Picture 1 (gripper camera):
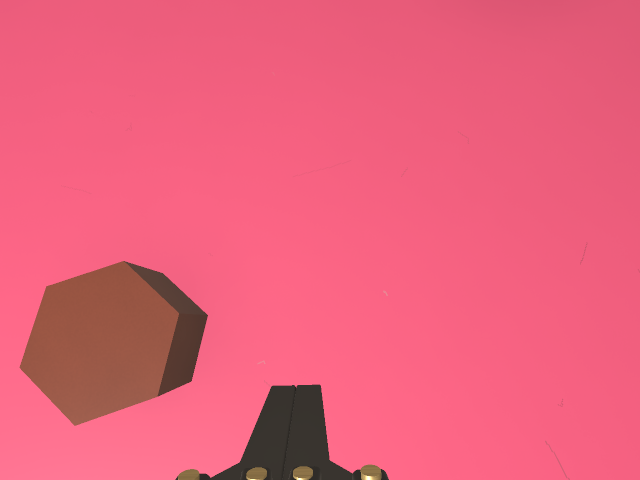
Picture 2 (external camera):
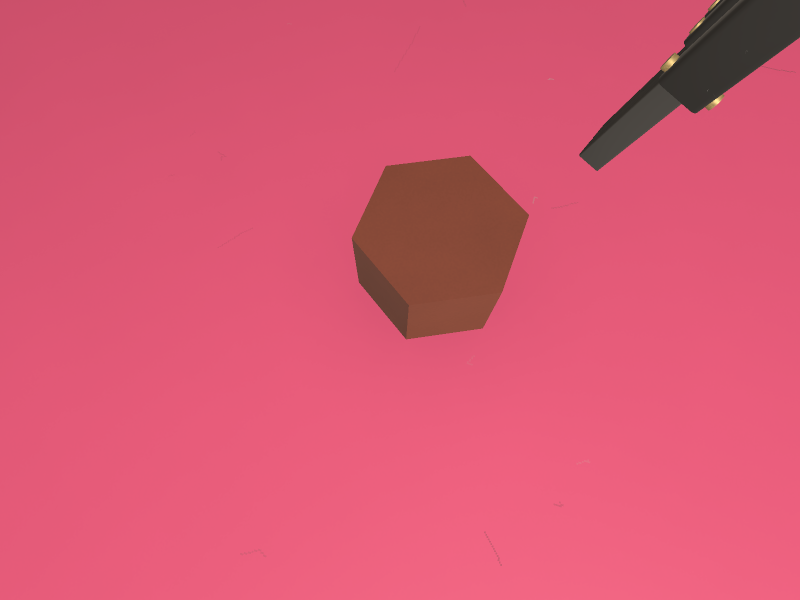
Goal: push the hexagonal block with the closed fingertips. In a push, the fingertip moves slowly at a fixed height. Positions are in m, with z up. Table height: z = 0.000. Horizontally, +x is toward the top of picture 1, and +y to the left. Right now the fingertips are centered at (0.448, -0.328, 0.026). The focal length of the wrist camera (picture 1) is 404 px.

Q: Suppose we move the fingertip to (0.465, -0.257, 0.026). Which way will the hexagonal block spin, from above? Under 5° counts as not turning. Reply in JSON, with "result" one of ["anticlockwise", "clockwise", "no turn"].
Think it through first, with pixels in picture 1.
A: The push goes from (296, 397) to (110, 348).
In picture 1, it goes mostly left.
The center of mass is at (125, 338). Projected to the push's height, it's at (116, 338).
The push's line passes below the center of mass.
Pushing left, below the center of mass, turns it clockwise.
Answer: {"result": "clockwise"}
